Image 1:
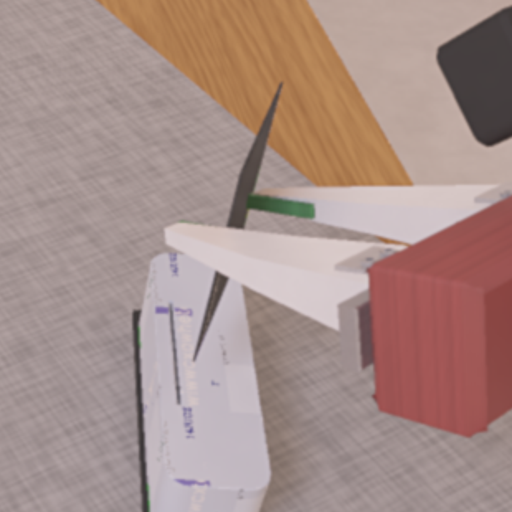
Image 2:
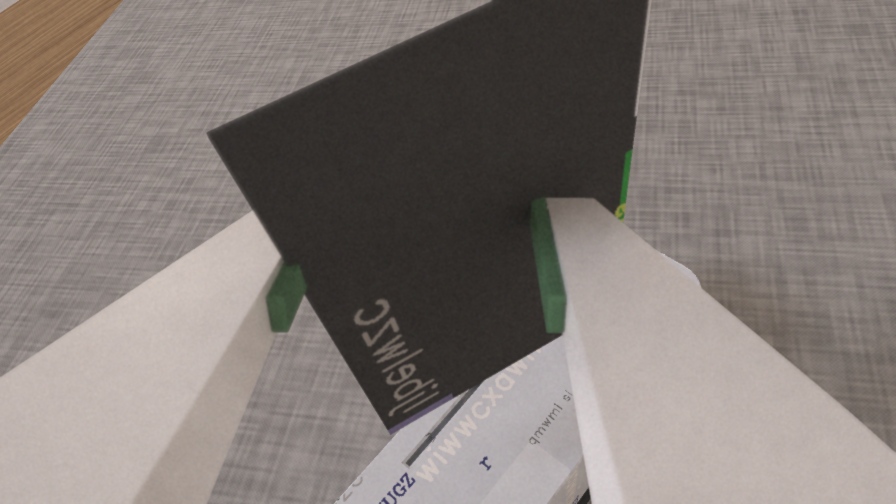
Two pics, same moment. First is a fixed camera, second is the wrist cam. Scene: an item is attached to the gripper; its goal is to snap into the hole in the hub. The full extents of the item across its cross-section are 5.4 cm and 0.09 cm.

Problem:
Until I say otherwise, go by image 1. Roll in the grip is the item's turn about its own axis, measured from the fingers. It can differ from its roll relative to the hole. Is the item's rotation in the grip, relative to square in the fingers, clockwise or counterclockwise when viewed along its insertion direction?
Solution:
Counterclockwise
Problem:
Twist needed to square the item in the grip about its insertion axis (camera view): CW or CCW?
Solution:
CW
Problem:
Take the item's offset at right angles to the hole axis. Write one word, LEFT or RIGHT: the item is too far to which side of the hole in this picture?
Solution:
RIGHT
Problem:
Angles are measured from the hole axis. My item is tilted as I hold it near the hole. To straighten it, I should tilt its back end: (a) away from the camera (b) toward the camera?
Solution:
a
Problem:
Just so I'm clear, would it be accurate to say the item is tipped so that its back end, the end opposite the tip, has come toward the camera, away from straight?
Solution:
Yes
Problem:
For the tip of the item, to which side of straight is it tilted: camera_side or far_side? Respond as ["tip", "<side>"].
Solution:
["tip", "far_side"]
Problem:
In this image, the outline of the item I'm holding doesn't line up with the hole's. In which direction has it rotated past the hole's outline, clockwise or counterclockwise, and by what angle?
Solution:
Clockwise, 20°.
